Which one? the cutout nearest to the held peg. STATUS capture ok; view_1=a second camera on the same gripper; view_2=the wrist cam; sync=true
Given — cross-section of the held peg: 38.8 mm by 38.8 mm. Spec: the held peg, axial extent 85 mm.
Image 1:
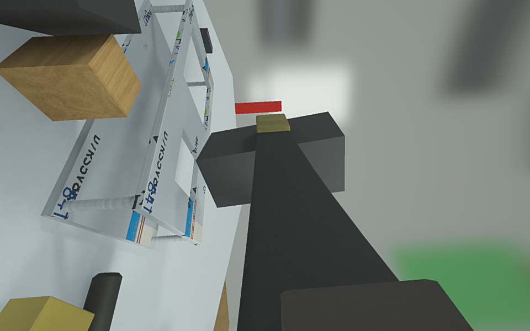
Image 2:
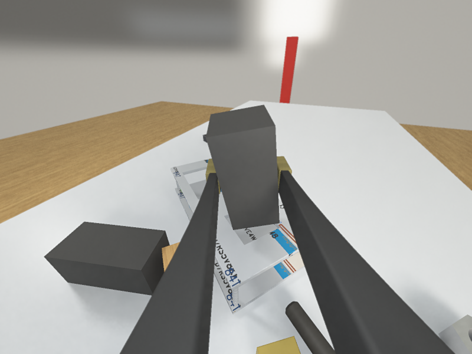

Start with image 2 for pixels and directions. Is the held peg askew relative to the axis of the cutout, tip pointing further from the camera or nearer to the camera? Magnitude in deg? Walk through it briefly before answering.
If it were straight, the held peg would be seen about 48° from end-on
It's seen about 42° from end-on
Its tail end leans 48 - 42 = 6° nearer to the camera, so its tip points further from the camera
Final answer: 6 degrees further
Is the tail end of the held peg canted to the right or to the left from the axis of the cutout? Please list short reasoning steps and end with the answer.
Tip at (253, 209)
50 mm back along its center line: (245, 164)
If it were straight, that would be at (256, 160)
The difference has a component of 9.9 px to the left
At about 1.33 px/mm, that's 9.9 / 1.33 = 7.4 mm
Its tail end leans asin(7.4 / 50) = 9° that way, so its tip points to the right
Final answer: left
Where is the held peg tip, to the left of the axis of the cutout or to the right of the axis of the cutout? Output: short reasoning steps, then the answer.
Tip at (253, 209), cutout at (251, 221)
Gap along the axis ≈ 17.9 mm
Pushed straight in, it lands at (252, 223)
Its miss has a component of 1.5 px to the right
Scale that way ≈ 1.04 px/mm
Offset = 1.5 / 1.04 = 1.4 mm
Final answer: right
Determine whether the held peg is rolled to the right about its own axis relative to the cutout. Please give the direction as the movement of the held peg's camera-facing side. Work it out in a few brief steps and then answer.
Across its tip, its midline runs from (232, 212) to (274, 205)
Matched to the cutout, that would run from (235, 219) to (270, 199)
So it's rolled about 27° to the left
Final answer: no
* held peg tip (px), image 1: (214, 168)
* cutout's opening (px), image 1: (189, 167)
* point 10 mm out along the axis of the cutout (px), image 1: (203, 166)
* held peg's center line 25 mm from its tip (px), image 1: (248, 163)
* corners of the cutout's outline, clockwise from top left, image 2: (223, 216), (256, 203), (280, 227), (244, 245)
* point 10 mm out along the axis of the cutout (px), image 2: (251, 213)
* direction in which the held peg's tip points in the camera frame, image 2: [0.16, 0.78, 0.60]
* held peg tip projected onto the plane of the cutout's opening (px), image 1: (188, 170)
